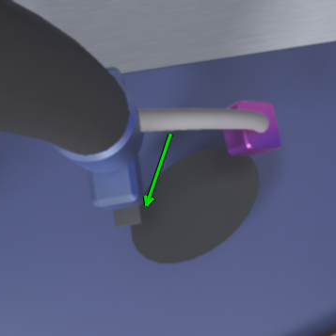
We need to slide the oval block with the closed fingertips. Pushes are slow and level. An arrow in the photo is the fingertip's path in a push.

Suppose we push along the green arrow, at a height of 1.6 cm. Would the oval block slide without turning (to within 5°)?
No
